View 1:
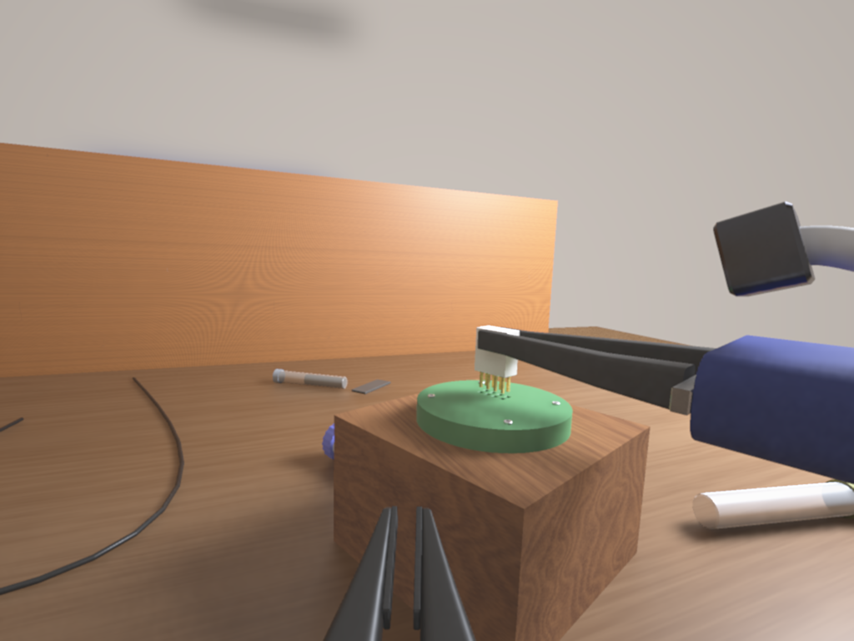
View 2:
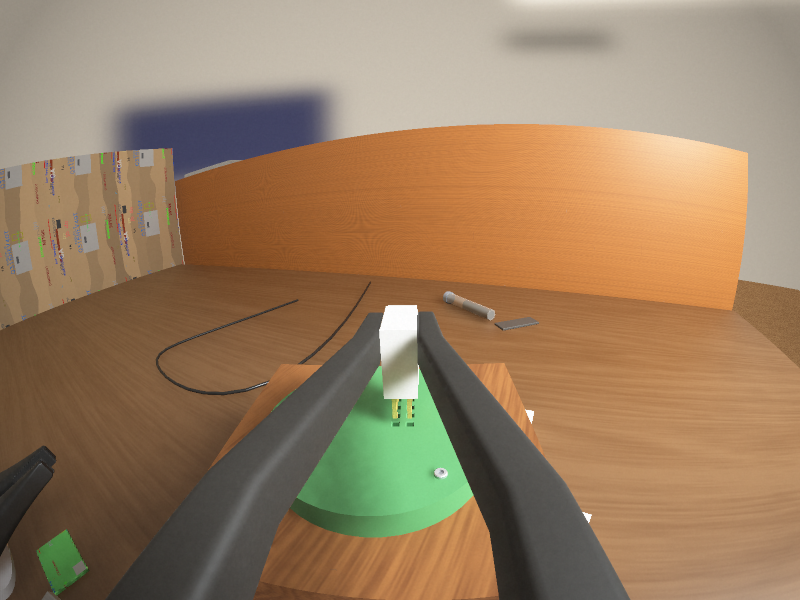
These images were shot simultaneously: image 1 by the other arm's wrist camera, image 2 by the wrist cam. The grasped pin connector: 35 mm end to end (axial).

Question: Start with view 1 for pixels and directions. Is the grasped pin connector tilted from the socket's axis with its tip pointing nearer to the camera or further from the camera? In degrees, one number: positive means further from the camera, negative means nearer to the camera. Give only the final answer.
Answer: 0

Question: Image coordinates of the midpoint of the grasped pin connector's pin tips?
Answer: (494,389)

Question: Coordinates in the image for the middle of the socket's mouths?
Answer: (494,394)

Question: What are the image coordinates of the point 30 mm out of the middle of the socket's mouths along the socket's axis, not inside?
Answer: (496,342)

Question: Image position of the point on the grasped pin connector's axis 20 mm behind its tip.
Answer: (496,354)

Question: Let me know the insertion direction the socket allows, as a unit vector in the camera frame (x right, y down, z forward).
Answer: [-0.03, 0.99, 0.14]

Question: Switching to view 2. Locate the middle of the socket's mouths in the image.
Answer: (403,411)

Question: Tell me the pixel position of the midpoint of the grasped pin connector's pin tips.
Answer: (403,404)

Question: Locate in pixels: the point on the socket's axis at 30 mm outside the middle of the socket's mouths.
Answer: (400,338)

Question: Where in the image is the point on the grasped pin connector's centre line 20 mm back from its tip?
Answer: (401,356)

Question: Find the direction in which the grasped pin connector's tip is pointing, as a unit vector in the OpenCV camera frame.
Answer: [0.04, 0.95, 0.31]

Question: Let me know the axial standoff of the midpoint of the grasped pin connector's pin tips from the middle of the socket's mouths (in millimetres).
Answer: 3.1

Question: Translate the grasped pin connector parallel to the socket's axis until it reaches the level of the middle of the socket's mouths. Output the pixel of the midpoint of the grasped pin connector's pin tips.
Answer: (403,410)

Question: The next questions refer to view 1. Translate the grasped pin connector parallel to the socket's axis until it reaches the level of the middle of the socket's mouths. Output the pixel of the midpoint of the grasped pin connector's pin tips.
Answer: (493,394)
